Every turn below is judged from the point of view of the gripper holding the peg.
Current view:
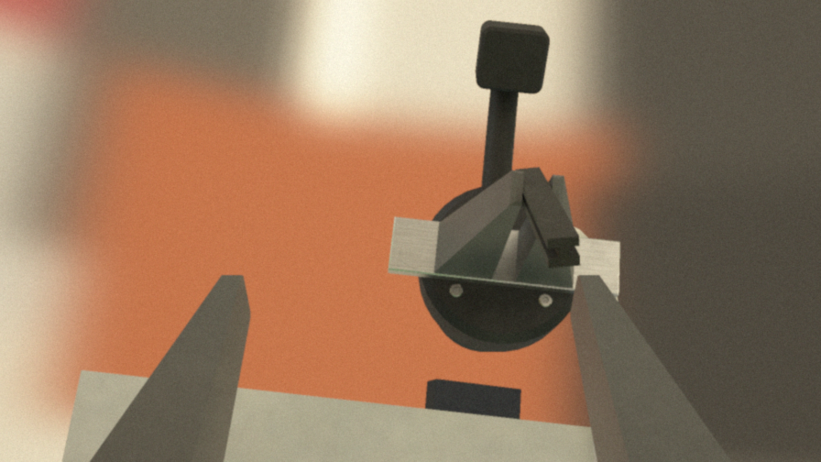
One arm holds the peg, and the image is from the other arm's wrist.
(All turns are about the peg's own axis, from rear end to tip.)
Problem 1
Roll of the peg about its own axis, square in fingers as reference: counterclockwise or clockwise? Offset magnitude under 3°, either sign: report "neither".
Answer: clockwise

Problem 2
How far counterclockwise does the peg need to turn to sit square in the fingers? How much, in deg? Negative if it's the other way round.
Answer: 11.6
